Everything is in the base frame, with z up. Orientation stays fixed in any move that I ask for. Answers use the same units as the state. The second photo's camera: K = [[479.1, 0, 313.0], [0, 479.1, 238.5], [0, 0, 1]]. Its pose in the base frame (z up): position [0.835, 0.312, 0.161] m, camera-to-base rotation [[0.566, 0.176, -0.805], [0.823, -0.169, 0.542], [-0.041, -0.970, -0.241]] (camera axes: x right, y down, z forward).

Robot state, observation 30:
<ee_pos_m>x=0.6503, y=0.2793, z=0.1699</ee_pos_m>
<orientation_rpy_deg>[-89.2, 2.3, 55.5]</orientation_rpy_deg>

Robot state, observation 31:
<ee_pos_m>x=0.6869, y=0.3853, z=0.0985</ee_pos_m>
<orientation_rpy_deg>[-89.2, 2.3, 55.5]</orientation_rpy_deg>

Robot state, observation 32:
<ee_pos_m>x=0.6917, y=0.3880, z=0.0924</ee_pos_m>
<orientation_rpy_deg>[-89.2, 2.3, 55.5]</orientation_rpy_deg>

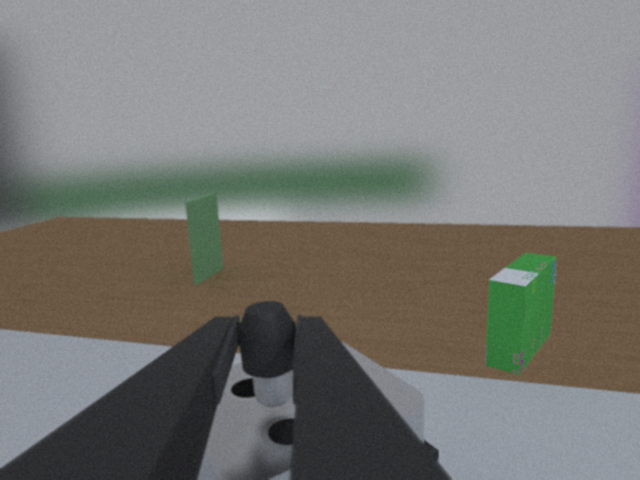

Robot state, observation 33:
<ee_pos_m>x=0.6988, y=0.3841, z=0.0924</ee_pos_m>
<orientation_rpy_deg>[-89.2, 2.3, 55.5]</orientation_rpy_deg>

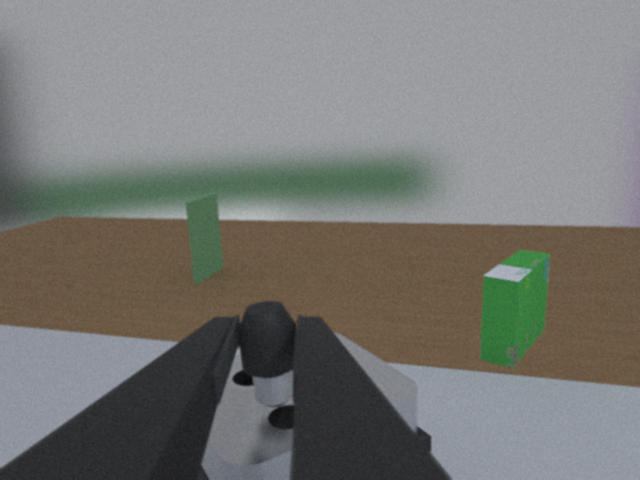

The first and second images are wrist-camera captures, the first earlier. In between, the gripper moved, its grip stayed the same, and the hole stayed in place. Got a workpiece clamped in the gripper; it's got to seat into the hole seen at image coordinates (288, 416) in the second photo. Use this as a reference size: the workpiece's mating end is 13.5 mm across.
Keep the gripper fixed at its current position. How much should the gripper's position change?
x=0.0000, y=0.0000, z=0.0000
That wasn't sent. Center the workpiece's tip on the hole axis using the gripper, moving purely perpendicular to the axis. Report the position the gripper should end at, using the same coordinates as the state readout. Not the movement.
x=0.7041, y=0.3859, z=0.0924
